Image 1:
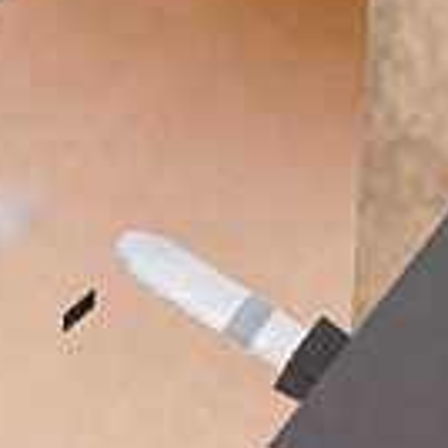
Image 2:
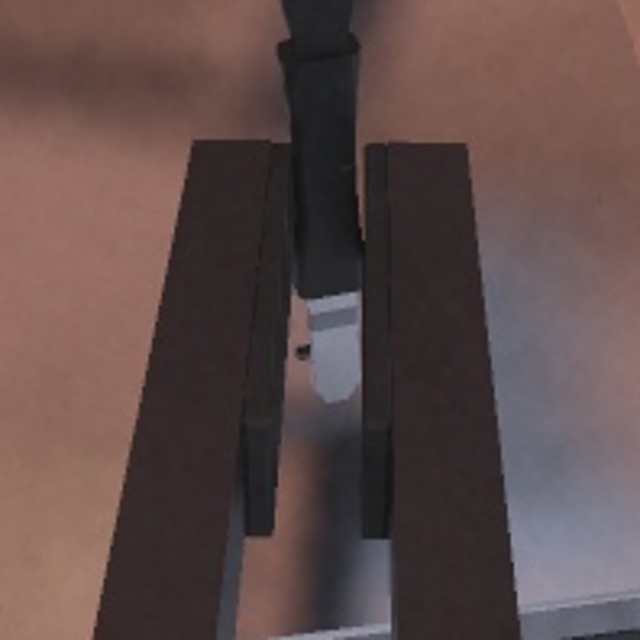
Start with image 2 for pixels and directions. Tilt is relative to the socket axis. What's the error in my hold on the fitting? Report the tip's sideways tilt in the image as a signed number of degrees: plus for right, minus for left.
14°
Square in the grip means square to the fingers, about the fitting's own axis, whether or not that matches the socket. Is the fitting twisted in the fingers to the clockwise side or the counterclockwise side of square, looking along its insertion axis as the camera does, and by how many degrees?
the counterclockwise side, 15 degrees
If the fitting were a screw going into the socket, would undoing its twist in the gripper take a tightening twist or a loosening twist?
It would take a tightening twist of 15 degrees.
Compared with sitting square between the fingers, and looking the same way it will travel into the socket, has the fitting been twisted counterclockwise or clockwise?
counterclockwise
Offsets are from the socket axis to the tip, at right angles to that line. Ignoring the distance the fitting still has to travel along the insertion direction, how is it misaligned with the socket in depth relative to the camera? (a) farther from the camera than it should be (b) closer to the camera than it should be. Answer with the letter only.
b
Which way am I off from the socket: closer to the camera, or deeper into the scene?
Closer to the camera.
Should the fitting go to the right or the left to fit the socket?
It should go to the left.
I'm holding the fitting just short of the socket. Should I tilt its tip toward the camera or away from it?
Away from the camera.
